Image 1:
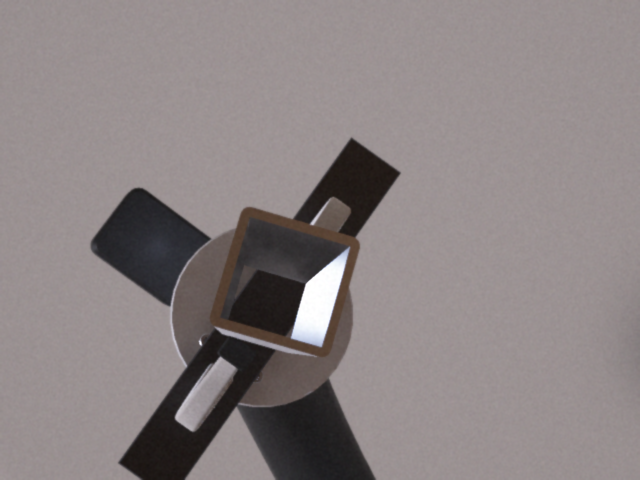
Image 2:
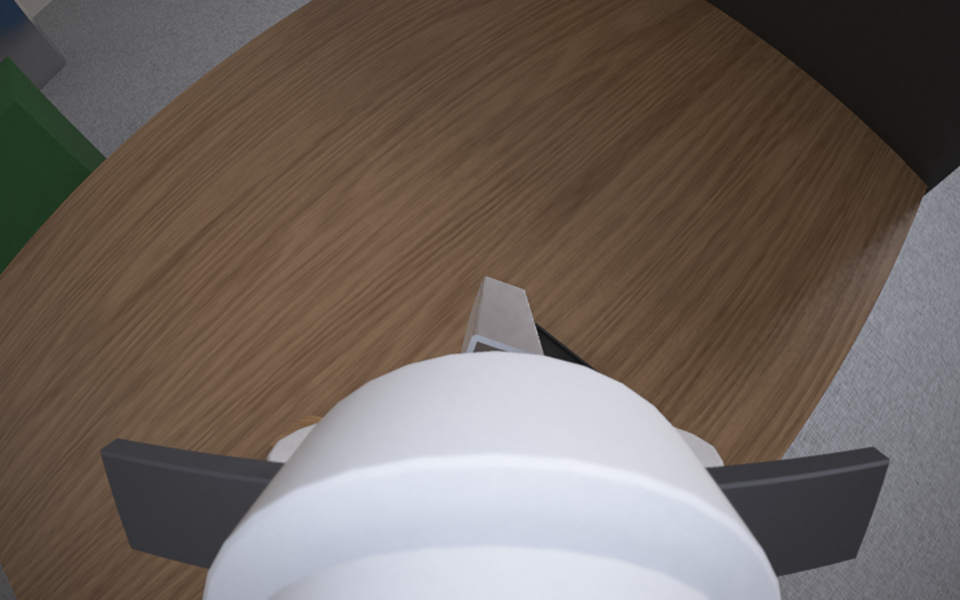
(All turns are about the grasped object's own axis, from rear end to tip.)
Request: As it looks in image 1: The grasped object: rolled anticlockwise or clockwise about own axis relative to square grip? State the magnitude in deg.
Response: 19° anticlockwise

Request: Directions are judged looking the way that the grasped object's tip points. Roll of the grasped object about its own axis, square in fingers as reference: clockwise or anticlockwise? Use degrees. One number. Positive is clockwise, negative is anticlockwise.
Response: 19

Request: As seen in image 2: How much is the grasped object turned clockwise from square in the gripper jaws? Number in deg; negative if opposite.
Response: 19
